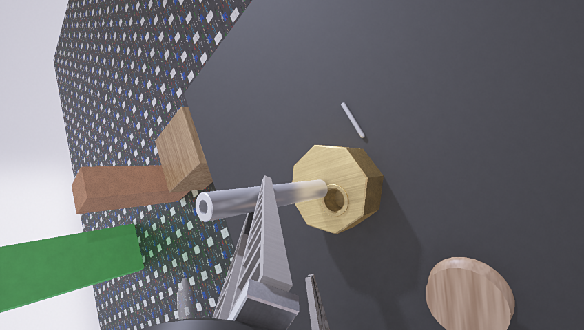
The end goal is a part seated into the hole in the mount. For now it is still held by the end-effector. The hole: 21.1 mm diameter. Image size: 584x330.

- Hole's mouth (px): (333, 200)
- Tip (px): (319, 188)
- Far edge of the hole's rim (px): (323, 202)
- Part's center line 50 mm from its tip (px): (286, 194)
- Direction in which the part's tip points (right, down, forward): [0.63, -0.03, 0.77]
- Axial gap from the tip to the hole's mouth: 0.2 mm
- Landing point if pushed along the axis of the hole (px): (319, 188)
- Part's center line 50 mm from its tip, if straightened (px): (286, 194)
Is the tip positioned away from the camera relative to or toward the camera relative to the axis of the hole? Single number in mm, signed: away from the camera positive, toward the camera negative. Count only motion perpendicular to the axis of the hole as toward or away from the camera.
11.7
